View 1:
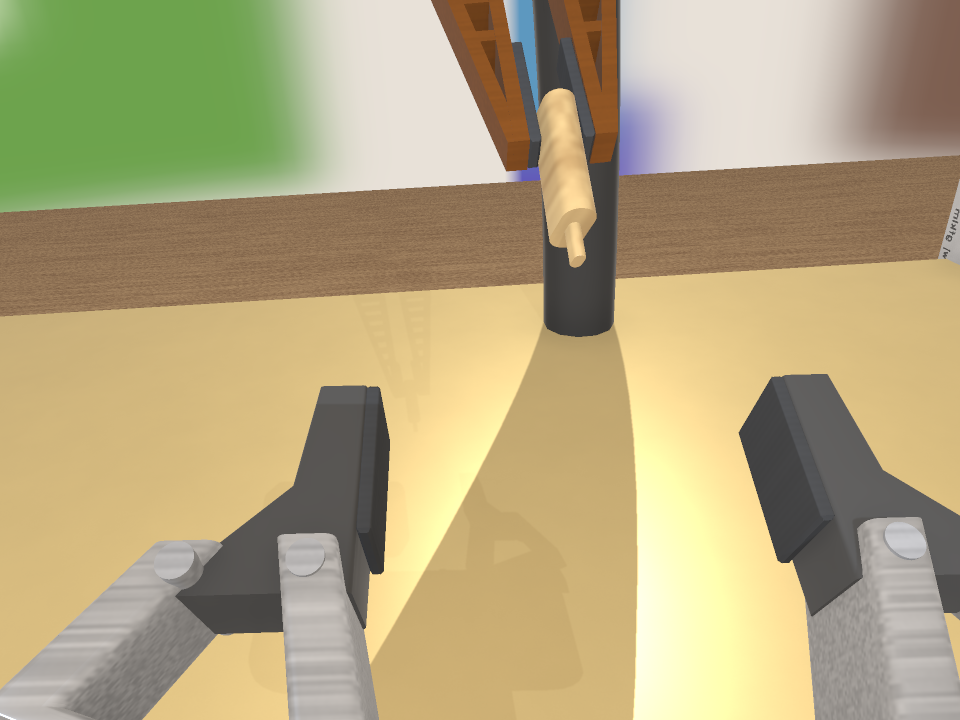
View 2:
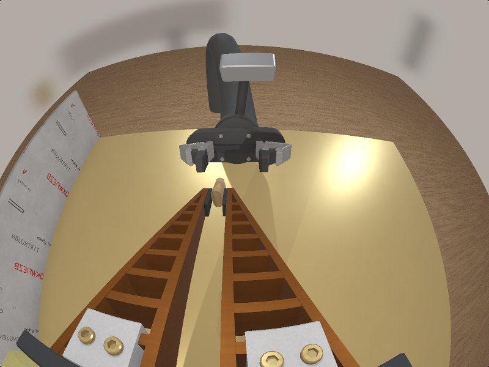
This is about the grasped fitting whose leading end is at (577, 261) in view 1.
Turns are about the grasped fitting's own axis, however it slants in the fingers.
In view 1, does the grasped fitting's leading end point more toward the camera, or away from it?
toward

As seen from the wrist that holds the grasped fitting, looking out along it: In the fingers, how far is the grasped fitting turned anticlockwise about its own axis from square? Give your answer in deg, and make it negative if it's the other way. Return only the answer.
15

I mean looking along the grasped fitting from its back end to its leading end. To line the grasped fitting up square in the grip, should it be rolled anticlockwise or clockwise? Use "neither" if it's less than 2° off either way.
clockwise
